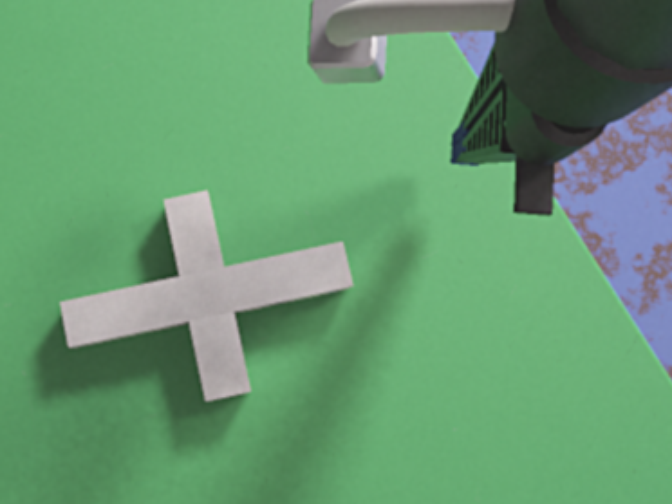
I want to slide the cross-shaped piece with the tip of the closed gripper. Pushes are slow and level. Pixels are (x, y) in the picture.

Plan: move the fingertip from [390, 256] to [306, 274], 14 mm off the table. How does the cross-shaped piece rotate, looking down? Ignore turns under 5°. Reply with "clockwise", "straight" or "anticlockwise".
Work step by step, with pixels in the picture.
In the picture, it goes mostly left.
The center of mass is at [207, 295].
The push's line passes through the center of mass.
Pushing left, through the center of mass, slides it with almost no turn.
Answer: straight
